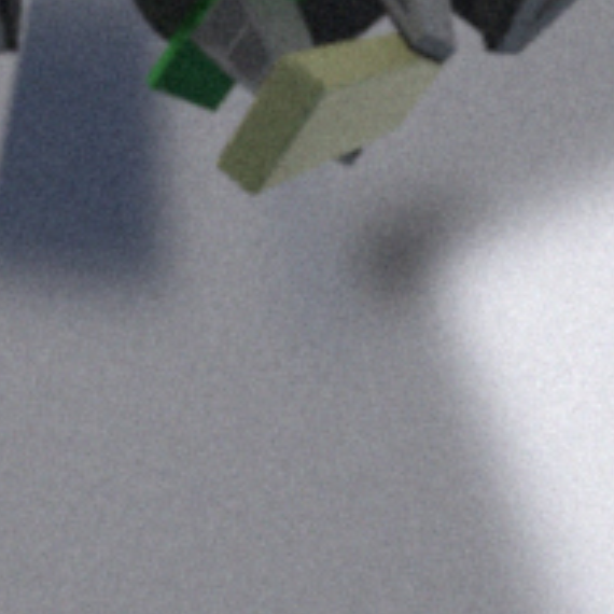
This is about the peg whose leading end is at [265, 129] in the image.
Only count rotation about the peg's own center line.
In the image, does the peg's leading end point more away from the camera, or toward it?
Toward
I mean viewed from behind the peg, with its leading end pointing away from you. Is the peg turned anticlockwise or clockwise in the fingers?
Clockwise
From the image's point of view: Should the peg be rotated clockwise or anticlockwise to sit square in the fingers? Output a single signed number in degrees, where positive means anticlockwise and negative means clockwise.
-6
